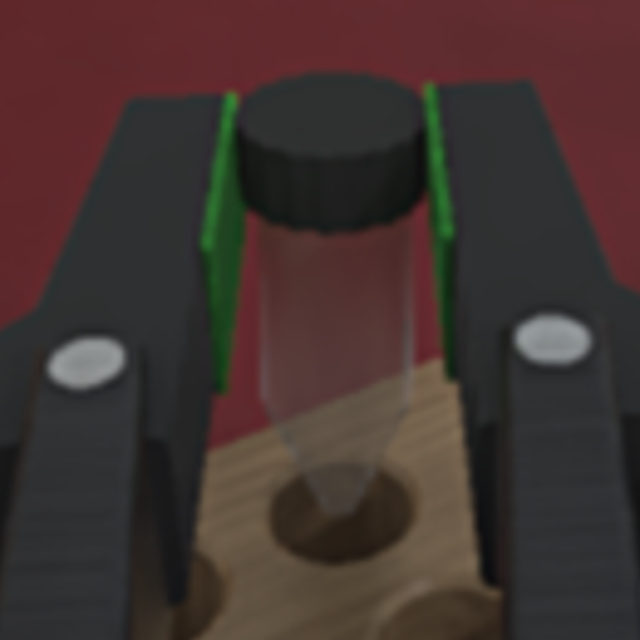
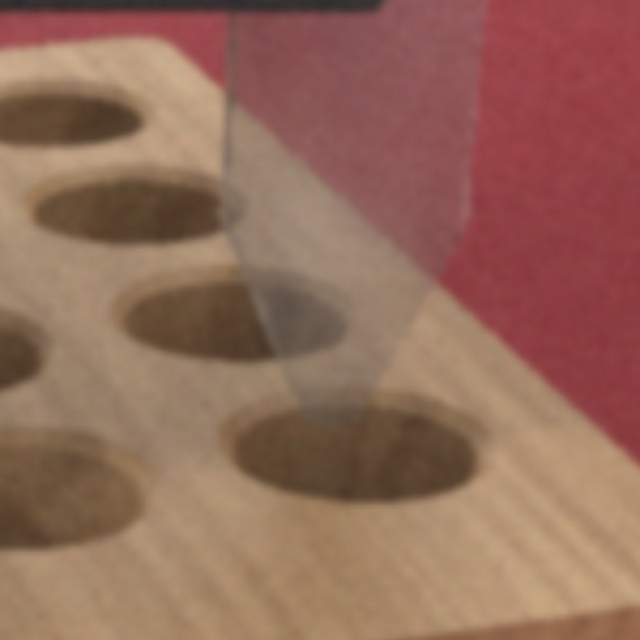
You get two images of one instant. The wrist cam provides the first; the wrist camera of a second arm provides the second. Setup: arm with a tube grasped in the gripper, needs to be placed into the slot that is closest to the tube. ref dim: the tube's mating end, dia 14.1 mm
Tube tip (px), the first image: (339, 502)
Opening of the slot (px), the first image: (339, 504)
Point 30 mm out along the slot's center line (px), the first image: (324, 249)
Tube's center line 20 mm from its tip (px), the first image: (336, 333)
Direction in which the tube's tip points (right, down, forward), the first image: [0.00, 0.93, 0.36]
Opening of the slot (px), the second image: (356, 442)
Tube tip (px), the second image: (330, 413)
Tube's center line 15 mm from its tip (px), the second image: (345, 178)
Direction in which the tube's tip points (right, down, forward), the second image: [0.03, 0.84, 0.54]
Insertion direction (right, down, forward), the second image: [0.02, 0.86, 0.51]
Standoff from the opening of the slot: 2 mm
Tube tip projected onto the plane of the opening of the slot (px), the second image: (328, 439)
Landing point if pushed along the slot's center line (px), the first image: (339, 515)

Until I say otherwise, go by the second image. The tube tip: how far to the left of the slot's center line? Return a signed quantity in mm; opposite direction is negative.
+2

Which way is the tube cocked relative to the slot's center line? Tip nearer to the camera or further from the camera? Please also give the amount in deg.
2.1 degrees further

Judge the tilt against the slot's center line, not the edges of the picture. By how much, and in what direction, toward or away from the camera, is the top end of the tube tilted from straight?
2.1° toward the camera
